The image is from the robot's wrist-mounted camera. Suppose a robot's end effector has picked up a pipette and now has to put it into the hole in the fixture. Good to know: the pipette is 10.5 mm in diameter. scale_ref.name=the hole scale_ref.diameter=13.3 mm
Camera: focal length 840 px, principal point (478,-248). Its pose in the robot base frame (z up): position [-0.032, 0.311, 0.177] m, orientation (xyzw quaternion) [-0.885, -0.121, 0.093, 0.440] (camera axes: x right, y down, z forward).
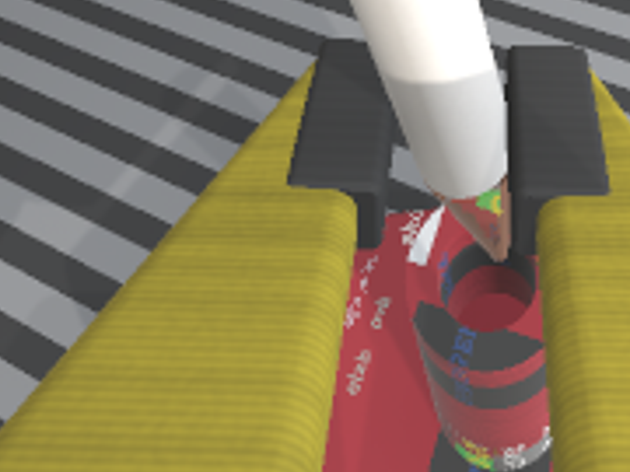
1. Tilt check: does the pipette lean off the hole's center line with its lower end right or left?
Right
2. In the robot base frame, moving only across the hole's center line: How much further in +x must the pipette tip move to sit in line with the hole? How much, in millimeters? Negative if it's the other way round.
-2.4
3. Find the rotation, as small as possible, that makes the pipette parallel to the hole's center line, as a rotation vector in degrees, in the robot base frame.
[-1, 6, 0]
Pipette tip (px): (499,252)
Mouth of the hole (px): (487,273)
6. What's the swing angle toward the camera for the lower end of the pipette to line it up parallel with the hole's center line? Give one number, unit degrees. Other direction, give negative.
-1
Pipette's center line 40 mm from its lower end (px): (437,63)
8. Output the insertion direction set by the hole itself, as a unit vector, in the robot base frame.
[0.00, 0.00, -1.00]
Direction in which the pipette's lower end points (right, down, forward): [0.16, 0.80, 0.58]
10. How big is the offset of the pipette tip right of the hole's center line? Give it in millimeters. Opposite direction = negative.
1.8
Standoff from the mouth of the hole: 9.9 mm
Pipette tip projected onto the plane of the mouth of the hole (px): (502,286)
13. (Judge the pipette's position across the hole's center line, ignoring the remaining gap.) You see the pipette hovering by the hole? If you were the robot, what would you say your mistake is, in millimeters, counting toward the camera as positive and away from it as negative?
+1.7 mm
